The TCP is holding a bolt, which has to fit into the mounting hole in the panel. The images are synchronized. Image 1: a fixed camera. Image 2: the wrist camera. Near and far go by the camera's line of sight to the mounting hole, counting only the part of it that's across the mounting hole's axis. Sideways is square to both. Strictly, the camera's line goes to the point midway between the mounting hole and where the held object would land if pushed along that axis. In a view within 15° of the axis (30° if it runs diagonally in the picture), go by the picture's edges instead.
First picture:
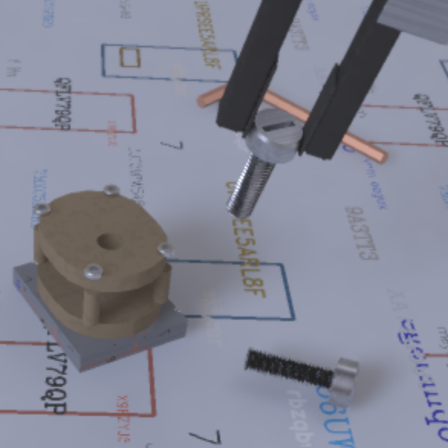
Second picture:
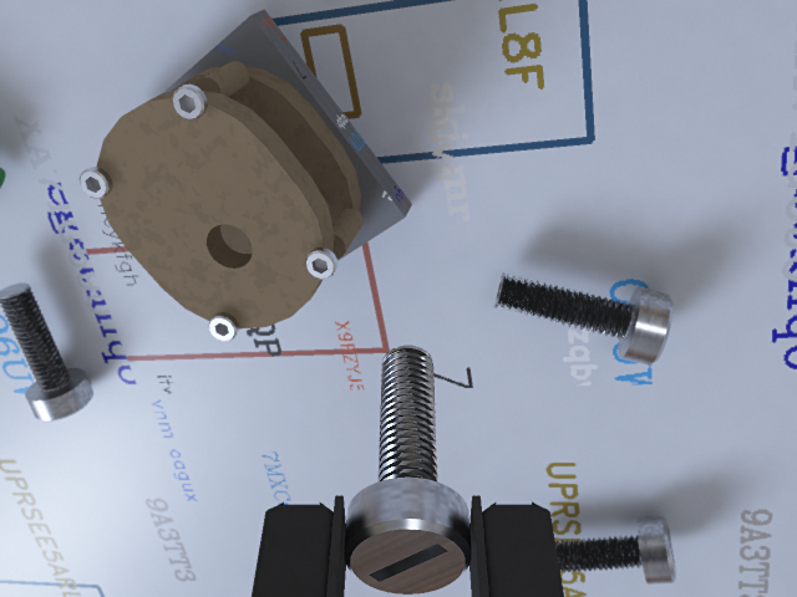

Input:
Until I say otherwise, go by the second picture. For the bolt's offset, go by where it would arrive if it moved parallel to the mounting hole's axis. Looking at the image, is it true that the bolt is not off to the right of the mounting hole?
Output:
No
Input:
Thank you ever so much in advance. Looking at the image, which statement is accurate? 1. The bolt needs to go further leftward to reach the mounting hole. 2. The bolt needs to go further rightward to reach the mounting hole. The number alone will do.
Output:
1
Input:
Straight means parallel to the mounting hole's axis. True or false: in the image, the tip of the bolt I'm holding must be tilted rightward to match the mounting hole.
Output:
True
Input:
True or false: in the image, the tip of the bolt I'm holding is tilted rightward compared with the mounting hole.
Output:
False
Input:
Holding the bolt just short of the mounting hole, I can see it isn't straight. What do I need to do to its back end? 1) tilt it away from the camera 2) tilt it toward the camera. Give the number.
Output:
2
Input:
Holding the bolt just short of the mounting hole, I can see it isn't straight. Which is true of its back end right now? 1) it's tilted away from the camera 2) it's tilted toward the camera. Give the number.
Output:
1
